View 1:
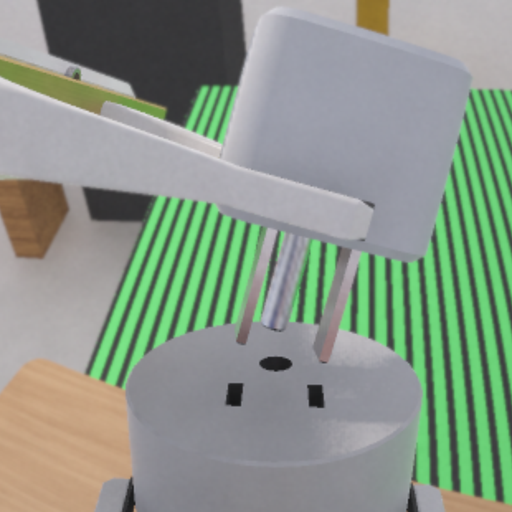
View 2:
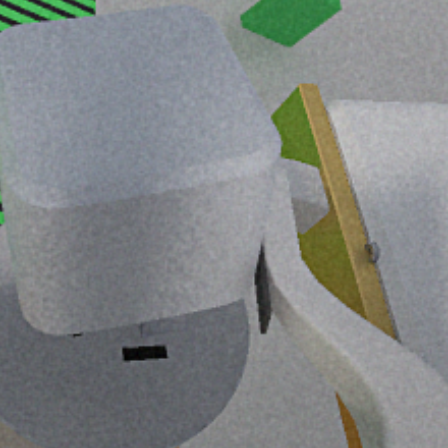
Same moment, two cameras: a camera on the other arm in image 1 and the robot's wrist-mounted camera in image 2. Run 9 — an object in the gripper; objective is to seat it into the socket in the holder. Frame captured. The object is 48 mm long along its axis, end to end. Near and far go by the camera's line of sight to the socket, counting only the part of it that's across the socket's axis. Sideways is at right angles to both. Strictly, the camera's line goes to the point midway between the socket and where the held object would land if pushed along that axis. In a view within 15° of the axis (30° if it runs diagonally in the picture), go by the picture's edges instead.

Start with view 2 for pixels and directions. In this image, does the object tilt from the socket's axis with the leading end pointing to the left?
no

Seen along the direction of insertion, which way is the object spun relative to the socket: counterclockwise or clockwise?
It's spun counterclockwise.

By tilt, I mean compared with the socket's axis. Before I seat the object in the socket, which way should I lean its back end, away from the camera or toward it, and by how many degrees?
Toward the camera, by 6.6 degrees.

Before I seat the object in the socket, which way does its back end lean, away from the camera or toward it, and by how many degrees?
Away from the camera, by 6.6 degrees.
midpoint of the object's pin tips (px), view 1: (276, 338)
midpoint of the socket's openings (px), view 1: (275, 379)
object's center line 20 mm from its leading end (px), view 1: (310, 217)
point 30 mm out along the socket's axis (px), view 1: (279, 201)
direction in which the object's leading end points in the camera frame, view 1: [-0.26, 0.96, 0.06]
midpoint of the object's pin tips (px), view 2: (118, 304)
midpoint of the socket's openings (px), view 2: (108, 319)
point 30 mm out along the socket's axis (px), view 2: (152, 251)
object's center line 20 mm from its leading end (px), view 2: (120, 229)
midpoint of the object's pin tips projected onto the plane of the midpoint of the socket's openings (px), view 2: (108, 319)
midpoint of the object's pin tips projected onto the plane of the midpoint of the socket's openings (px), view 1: (275, 379)

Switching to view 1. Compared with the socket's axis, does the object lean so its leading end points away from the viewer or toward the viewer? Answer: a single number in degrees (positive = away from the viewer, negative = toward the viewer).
-9.0

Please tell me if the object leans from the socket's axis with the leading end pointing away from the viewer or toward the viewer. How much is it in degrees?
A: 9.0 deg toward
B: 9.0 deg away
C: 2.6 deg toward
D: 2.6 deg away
A

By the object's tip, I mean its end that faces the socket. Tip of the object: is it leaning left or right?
Left.

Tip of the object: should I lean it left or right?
Right.
